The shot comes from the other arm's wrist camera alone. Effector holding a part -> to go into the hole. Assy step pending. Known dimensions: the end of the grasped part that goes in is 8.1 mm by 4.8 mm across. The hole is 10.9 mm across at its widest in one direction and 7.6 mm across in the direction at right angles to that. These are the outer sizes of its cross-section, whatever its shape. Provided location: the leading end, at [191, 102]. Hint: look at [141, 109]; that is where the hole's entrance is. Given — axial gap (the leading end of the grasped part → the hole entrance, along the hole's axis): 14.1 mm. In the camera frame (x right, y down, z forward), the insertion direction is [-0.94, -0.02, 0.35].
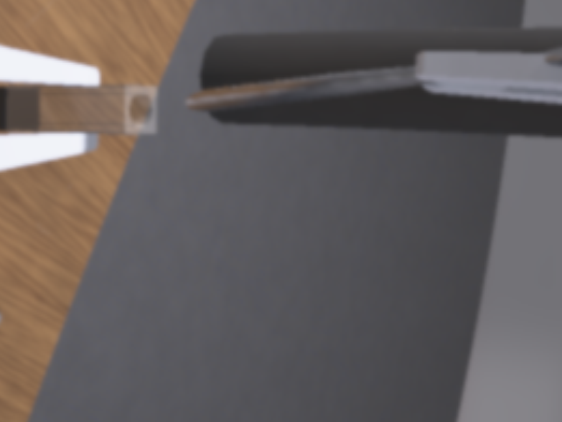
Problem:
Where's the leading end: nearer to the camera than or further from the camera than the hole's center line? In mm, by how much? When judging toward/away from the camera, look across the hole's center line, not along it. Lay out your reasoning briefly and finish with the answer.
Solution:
Leading end at [191, 102], hole at [141, 109]
Gap along the axis ≈ 14.1 mm
Pushed straight in, it lands at [138, 102]
Its miss has a component of 2.7 px nearer to the camera
Scale that way ≈ 2.13 px/mm
Offset = 2.7 / 2.13 = 1.3 mm
Final answer: 1.3 mm nearer
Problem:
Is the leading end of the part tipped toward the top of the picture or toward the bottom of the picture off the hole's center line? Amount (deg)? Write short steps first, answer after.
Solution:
Leading end at [191, 102]
30 mm back along its center line: [313, 87]
If it were straight, that would be at [314, 103]
The difference has a component of 16.0 px toward the top of the picture
At about 4.61 px/mm, that's 16.0 / 4.61 = 3.5 mm
Its back end leans asin(3.5 / 30) = 7° that way, so its leading end points toward the bottom of the picture
Final answer: 7° down
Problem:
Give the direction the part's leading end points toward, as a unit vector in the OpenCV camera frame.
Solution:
[-0.93, 0.09, 0.36]
